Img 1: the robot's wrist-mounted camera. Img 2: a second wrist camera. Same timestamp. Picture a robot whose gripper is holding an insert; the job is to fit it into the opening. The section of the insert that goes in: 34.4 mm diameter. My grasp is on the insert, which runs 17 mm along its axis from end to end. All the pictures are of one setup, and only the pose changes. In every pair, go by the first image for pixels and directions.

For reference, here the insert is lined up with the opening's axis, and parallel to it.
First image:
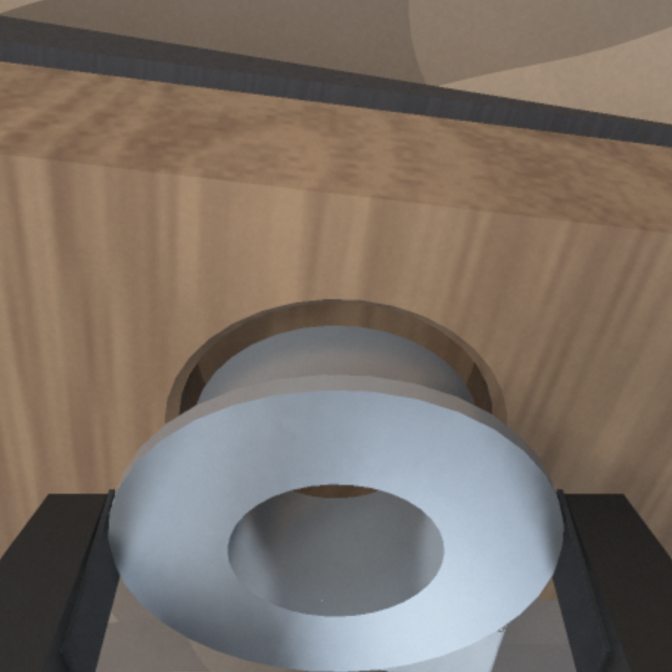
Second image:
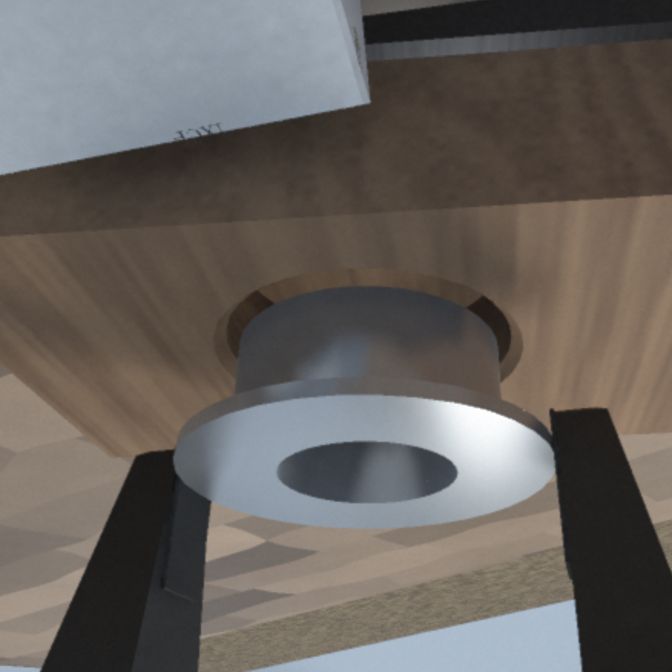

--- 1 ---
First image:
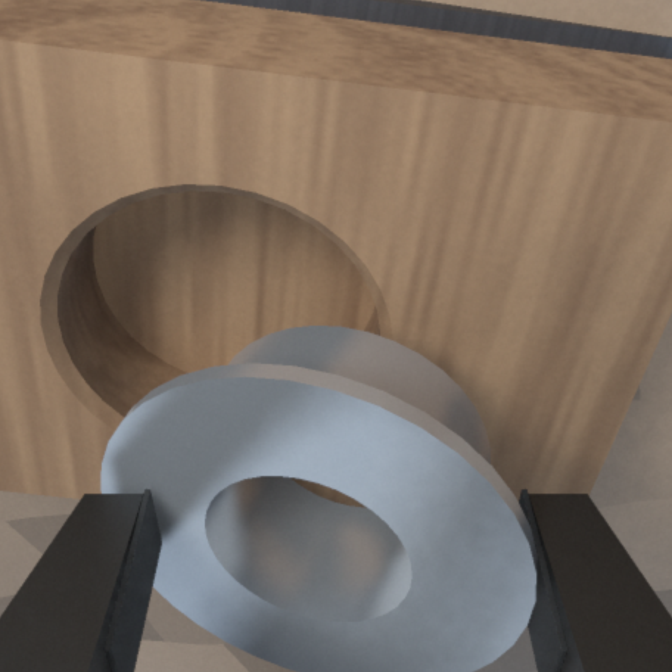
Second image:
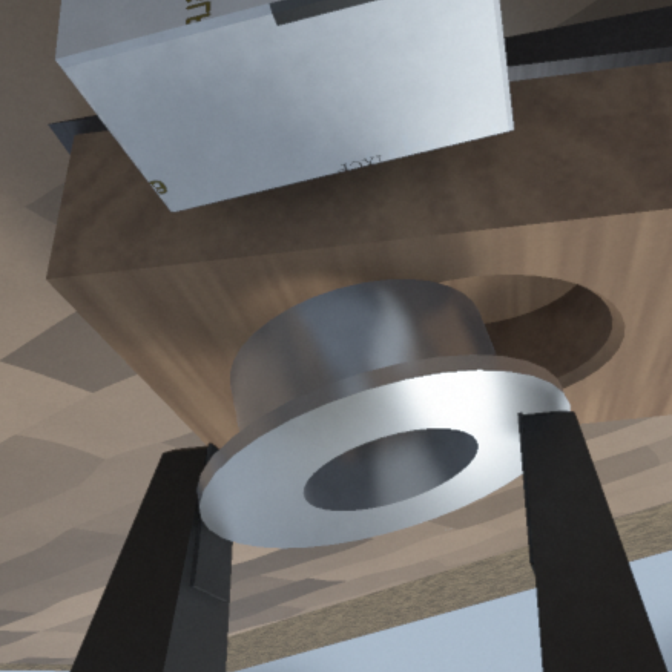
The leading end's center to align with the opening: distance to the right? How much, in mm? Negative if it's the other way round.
-17.0
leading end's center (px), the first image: (346, 442)
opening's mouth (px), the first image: (217, 345)
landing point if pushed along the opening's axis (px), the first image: (347, 420)
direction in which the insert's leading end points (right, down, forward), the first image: [0.27, -0.56, 0.78]

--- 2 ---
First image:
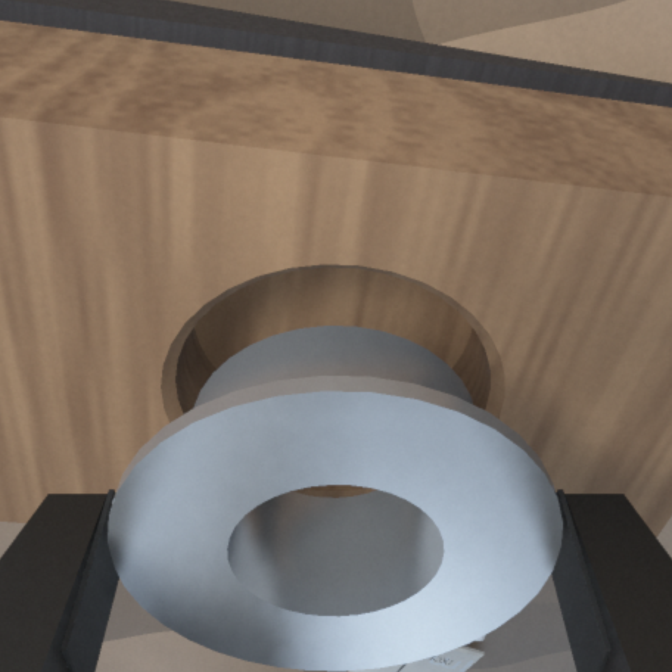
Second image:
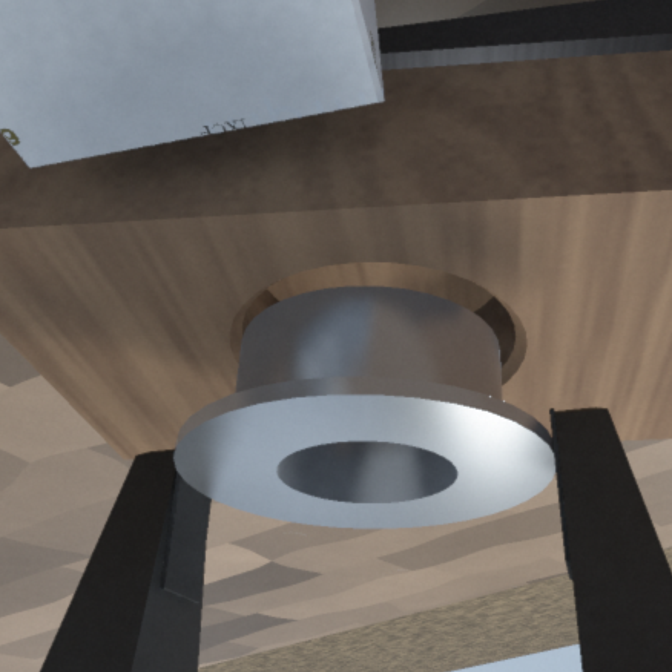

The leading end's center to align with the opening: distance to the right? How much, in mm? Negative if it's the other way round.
-0.1

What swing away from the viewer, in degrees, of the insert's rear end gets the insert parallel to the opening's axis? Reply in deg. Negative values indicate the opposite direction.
3
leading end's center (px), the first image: (334, 437)
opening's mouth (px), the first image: (333, 402)
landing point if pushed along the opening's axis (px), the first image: (334, 422)
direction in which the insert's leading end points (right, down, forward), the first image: [-0.01, -0.61, 0.79]

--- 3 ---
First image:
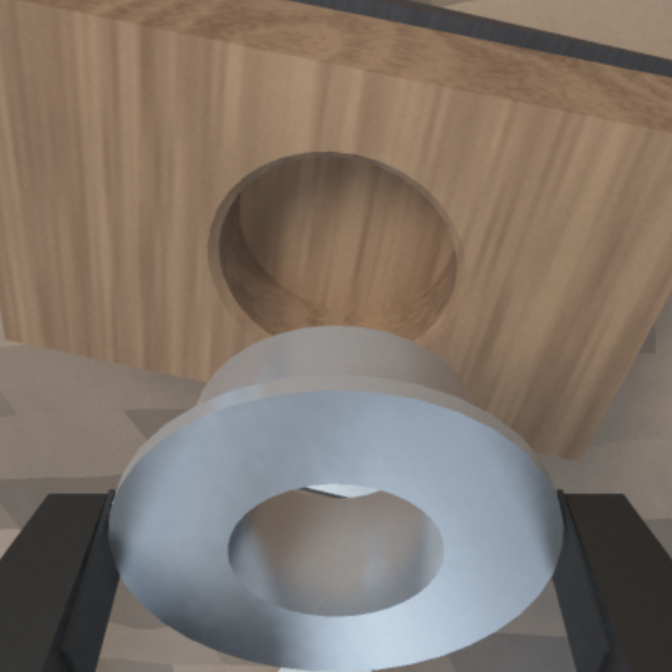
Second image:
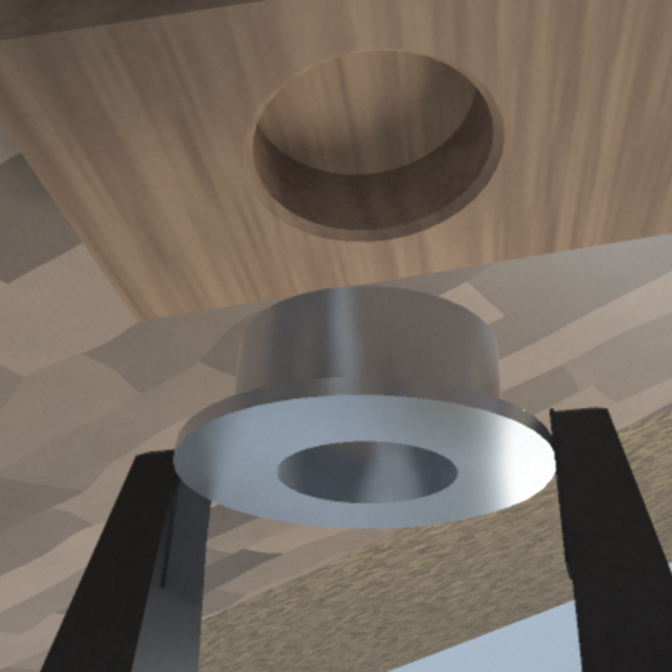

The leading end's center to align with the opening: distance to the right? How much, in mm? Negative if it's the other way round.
-5.3

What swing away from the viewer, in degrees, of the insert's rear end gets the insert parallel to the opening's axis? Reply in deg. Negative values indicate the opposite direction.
2
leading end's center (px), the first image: (335, 437)
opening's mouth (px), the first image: (334, 272)
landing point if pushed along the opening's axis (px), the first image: (368, 274)
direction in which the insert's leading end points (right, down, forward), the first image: [0.00, -0.61, 0.80]
